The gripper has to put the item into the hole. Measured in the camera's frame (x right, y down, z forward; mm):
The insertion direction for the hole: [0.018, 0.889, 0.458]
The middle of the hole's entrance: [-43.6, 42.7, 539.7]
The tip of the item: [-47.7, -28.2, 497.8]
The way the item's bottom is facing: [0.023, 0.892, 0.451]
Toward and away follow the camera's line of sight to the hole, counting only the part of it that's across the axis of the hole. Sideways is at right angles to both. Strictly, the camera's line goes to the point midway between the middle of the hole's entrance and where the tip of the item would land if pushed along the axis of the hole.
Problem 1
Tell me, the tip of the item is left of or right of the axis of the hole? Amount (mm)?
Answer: left, 3.1 mm

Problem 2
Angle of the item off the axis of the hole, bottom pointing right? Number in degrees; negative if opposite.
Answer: 0

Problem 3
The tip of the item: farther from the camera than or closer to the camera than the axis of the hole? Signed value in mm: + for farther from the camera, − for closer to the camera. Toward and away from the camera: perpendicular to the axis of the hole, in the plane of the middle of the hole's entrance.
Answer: -4.5
